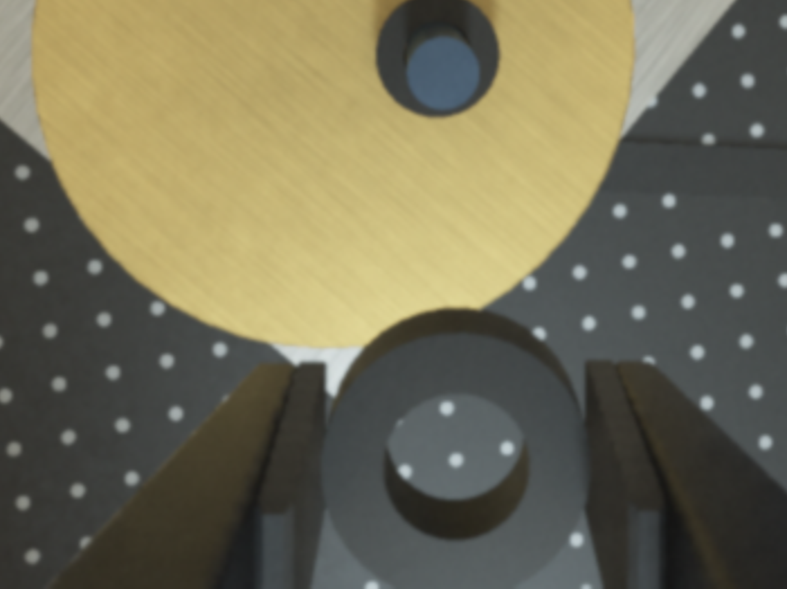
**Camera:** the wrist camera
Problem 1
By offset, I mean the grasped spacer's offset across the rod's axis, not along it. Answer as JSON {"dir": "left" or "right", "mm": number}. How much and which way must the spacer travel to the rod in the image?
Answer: {"dir": "right", "mm": 1}
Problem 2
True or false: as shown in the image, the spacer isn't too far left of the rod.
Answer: False
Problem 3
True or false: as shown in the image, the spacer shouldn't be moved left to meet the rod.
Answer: True
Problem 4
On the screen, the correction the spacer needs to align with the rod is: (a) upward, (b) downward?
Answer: (a) upward
